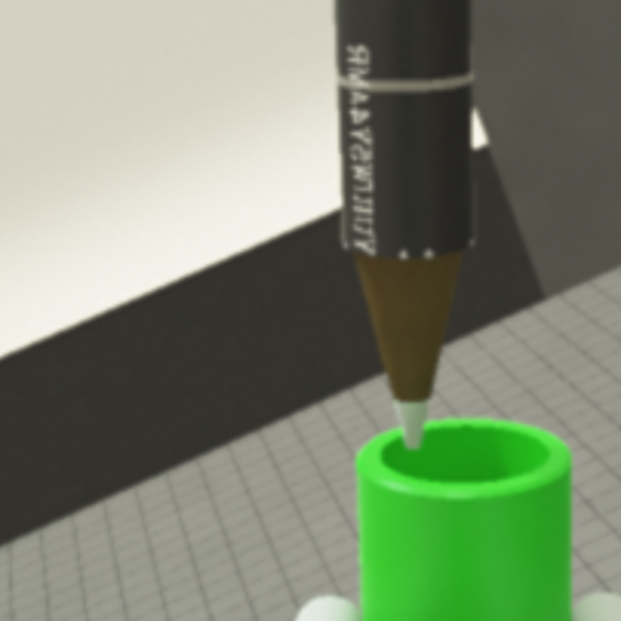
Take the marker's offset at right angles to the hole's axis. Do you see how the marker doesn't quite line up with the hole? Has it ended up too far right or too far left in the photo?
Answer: It's ended up too far left.
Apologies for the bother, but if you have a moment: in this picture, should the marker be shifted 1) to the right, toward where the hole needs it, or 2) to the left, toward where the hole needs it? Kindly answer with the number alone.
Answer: 1
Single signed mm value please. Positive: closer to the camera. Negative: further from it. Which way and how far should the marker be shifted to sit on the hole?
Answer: 1.5
